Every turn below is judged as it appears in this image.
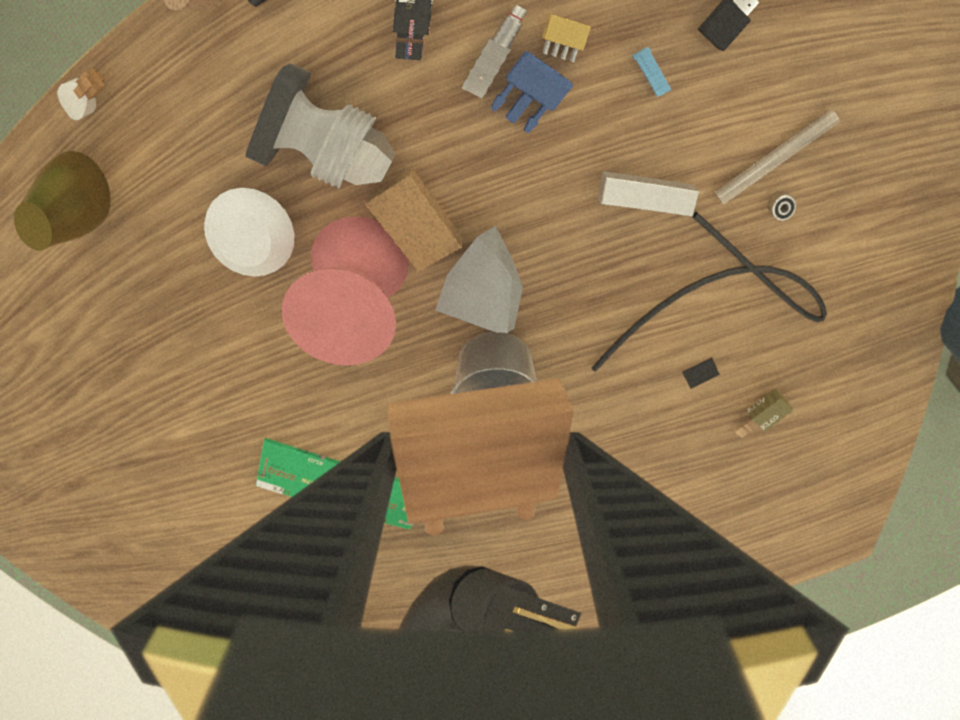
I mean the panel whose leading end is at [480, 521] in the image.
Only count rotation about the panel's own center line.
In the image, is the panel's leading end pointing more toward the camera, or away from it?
Away
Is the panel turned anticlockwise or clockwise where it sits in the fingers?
Anticlockwise
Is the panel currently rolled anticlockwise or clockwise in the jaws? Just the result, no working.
Anticlockwise
